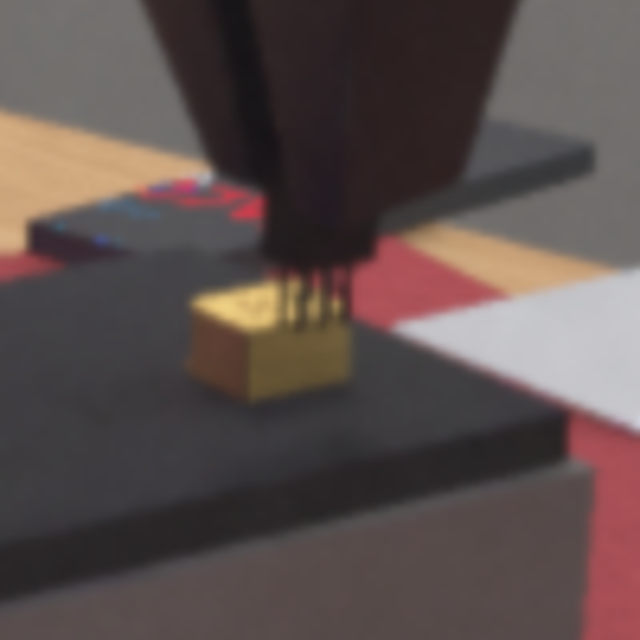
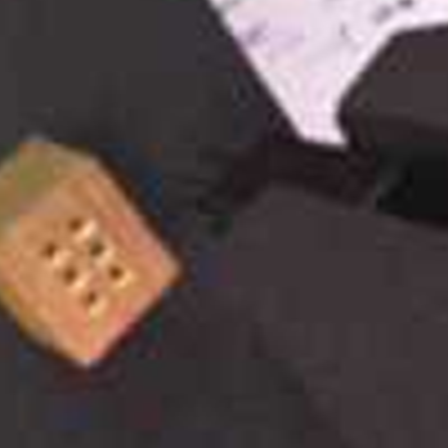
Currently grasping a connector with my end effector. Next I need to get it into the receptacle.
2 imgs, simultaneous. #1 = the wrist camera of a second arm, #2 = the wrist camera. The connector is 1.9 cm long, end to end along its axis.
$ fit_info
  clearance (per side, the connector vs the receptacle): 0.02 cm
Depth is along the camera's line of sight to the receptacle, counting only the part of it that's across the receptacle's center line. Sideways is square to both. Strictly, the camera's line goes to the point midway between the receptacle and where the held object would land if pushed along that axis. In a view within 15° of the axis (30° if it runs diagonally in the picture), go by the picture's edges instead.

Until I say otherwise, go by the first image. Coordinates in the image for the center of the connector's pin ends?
(313,323)

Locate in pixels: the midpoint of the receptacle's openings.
(271,304)

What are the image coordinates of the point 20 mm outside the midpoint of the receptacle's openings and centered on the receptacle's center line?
(278,97)

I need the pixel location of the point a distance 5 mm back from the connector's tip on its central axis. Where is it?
(316,271)

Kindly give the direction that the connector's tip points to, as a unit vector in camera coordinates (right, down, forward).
[-0.03, 0.92, 0.39]

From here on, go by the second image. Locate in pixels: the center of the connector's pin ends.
(208,191)

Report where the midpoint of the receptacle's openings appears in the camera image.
(87,263)

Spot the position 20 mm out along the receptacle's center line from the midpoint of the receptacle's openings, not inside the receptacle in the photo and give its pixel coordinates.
(278,351)

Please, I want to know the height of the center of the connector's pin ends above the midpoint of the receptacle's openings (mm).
1 mm

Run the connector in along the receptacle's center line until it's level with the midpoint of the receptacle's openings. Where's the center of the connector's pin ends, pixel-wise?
(197,188)

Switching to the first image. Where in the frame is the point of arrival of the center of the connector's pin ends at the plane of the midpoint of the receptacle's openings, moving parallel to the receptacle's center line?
(312,336)

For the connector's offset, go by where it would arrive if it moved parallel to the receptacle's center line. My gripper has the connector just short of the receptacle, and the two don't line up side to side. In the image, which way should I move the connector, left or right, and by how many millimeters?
Left, 4 mm

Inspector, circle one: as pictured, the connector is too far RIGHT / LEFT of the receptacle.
Right

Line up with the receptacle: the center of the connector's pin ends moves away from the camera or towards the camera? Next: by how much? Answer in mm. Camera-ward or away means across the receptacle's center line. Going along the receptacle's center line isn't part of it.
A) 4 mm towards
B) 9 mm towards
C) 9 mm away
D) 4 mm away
C

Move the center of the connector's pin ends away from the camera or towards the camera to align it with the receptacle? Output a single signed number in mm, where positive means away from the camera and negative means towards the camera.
9

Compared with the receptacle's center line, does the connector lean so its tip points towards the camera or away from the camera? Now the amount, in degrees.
Away, 2.0°

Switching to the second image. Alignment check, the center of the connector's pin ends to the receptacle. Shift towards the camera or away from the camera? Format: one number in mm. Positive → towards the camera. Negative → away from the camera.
6

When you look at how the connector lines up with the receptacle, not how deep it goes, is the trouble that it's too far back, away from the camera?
Yes
